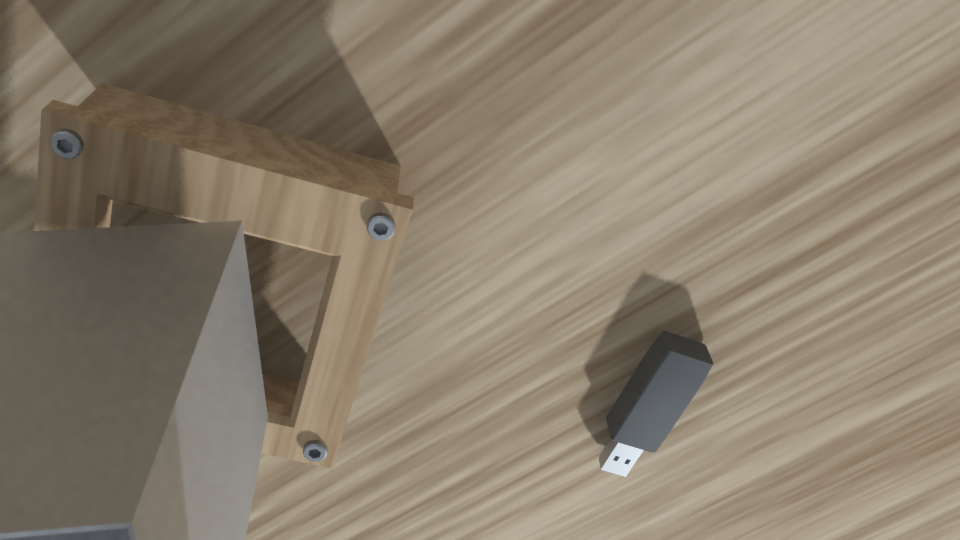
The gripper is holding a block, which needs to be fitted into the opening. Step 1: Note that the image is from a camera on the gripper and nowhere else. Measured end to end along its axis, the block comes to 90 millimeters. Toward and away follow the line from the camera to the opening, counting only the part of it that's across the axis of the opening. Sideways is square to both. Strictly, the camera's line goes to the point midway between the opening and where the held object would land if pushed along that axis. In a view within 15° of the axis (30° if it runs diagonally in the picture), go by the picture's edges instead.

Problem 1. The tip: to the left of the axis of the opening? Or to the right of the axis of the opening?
Left
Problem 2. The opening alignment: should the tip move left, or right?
Right
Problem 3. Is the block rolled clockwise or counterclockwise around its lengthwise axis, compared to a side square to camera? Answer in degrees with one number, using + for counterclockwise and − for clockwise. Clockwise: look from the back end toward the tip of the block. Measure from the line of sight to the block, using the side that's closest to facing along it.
+31
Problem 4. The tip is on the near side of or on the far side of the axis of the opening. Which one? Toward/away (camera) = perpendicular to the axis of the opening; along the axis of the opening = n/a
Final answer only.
Near side
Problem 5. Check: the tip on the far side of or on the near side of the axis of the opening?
Near side
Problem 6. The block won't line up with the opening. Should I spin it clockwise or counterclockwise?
Spin it 18° clockwise.
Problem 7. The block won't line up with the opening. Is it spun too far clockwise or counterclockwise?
It's spun 18° too far counterclockwise.
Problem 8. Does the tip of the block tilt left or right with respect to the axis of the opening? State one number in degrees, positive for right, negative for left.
-1
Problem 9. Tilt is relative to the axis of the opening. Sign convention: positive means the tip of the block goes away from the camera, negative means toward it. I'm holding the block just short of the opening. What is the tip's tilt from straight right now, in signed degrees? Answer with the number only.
9
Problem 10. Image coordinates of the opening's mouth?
(204, 321)
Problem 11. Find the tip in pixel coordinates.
(141, 330)
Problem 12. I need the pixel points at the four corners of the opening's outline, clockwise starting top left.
(104, 202), (331, 260), (288, 421), (86, 377)
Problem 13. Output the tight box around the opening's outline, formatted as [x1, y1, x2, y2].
[86, 202, 331, 421]
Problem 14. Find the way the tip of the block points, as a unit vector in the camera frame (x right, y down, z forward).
[-0.12, -0.41, 0.90]
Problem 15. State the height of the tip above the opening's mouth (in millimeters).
16 mm
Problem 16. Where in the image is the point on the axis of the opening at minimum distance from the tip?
(186, 362)
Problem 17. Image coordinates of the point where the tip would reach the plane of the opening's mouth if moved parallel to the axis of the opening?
(163, 289)
